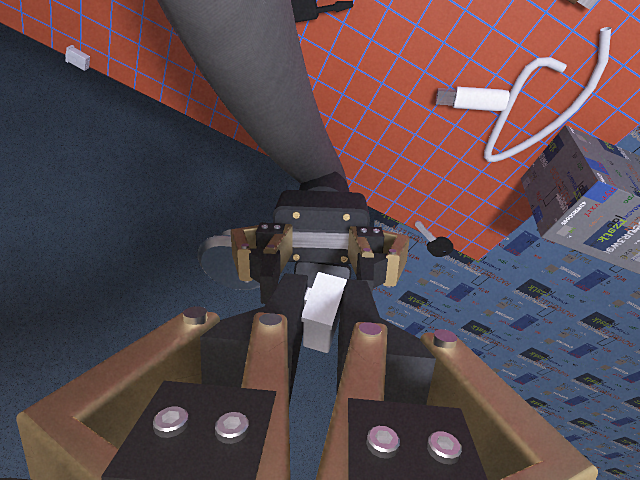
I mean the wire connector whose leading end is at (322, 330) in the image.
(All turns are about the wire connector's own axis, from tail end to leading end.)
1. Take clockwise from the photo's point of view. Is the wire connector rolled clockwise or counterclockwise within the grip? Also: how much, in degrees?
12° clockwise
